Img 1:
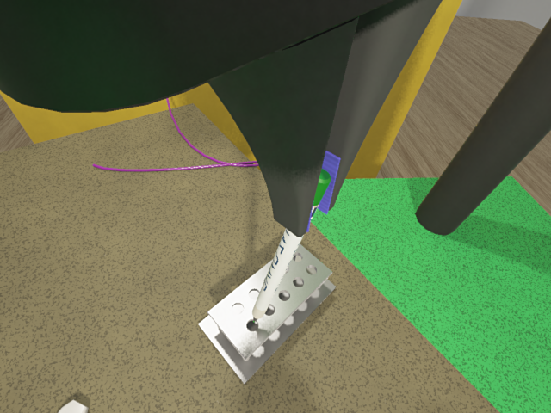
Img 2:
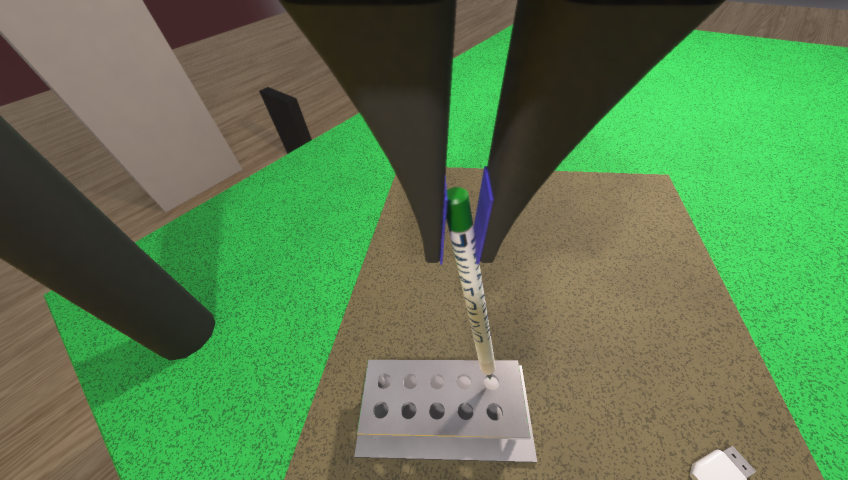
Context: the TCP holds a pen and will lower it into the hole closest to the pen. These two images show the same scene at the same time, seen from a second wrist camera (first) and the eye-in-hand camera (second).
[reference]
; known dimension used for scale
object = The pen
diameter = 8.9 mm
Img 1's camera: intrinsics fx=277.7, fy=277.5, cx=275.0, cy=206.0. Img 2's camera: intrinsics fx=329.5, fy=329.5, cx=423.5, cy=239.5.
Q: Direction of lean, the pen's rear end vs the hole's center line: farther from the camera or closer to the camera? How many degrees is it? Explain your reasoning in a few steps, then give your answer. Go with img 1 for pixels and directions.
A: Bottom at [253, 321]
50 mm back along its center line: [268, 290]
If it were straight, that would be at [256, 293]
The difference has a component of 4.2 px farther from the camera
At about 1.55 px/mm, that's 4.2 / 1.55 = 2.7 mm
Its rear end leans asin(2.7 / 50) = 3° that way, so its bottom points closer to the camera
=> 3° farther
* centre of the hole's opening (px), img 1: [252, 325]
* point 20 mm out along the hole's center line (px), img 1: [253, 315]
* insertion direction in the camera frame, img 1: [-0.09, 0.66, 0.75]
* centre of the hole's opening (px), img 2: [491, 381]
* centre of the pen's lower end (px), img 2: [490, 378]
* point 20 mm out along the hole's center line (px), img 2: [494, 370]
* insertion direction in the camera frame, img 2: [0.08, 0.67, 0.74]
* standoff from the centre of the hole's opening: 5.2 mm
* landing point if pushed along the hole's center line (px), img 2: [489, 381]
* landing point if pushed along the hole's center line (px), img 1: [253, 324]
